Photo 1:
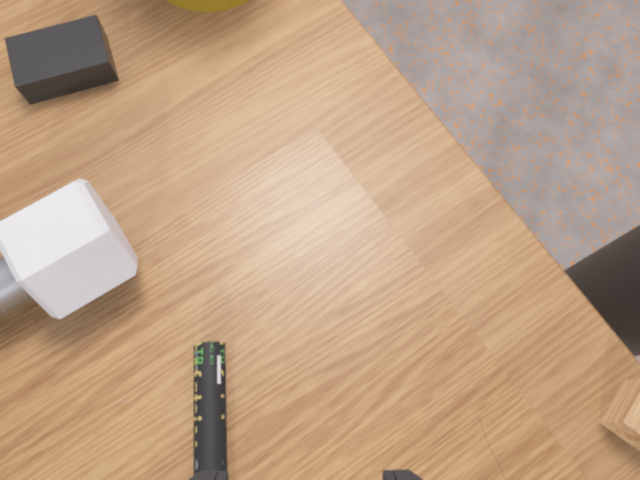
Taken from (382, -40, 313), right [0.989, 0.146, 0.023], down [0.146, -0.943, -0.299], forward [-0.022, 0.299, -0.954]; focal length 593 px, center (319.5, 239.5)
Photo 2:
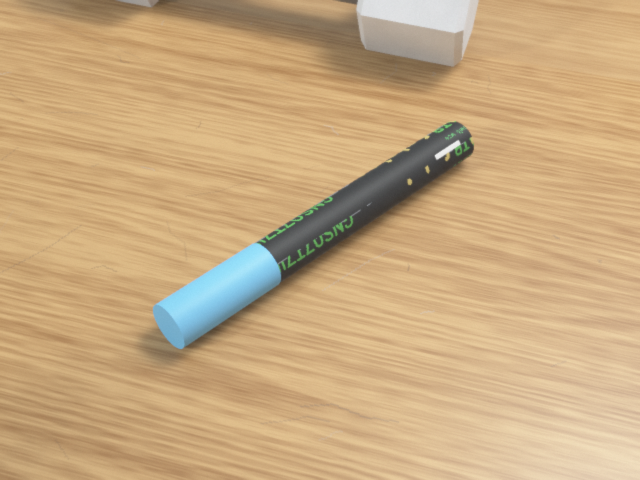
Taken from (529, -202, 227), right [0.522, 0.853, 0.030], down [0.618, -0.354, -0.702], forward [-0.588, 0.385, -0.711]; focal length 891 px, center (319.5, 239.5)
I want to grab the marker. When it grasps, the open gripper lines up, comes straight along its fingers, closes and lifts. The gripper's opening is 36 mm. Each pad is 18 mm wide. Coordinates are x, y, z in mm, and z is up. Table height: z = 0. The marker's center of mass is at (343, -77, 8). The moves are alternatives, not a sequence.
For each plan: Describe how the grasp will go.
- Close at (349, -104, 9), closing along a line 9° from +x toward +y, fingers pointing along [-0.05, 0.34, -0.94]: It's held firmly, and lifts cleanly.
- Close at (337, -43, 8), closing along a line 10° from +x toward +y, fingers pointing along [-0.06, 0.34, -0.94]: It's held firmly, and lifts cleanly.
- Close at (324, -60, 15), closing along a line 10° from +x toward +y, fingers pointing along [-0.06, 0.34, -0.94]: A finger hits the marker on the way in.
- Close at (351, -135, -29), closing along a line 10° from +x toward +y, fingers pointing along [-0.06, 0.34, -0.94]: A finger hits the table on the way in.
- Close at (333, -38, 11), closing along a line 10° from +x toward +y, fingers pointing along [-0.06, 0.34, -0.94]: It's held firmly, and lifts cleanly.
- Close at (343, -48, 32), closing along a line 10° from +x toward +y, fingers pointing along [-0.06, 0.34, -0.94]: The fingers miss it, and close on air.
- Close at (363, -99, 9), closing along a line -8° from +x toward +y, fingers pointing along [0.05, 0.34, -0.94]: A finger hits the marker on the way in.
